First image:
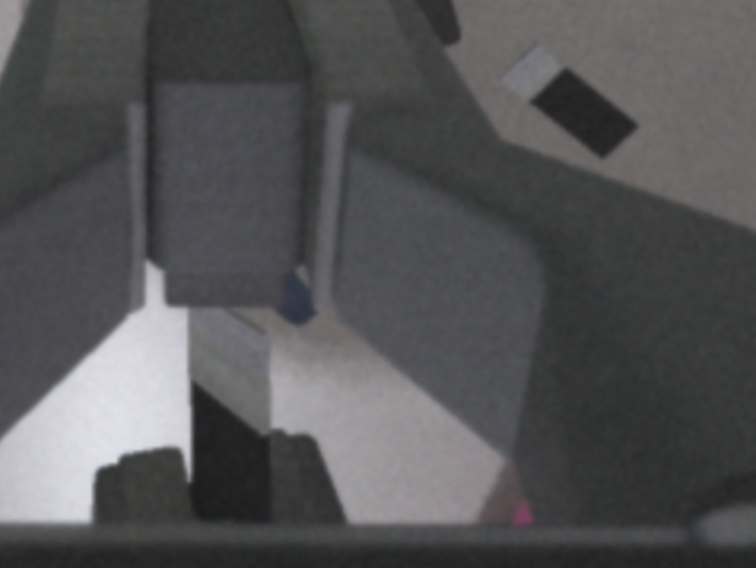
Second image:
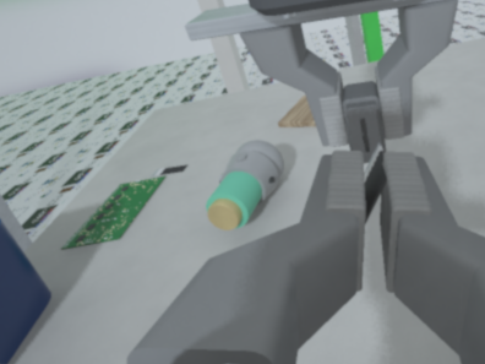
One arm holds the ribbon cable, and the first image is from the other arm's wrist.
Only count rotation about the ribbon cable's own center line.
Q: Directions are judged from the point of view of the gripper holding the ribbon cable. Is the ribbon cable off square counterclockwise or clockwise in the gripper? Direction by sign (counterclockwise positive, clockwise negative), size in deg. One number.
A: -24
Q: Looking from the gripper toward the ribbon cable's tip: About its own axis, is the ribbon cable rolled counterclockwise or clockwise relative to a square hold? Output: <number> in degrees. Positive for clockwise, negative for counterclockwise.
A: 24
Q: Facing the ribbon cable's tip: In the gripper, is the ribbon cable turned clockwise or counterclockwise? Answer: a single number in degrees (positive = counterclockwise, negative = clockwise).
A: 24
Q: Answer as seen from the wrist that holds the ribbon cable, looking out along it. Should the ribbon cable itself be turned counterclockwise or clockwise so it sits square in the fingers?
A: Counterclockwise
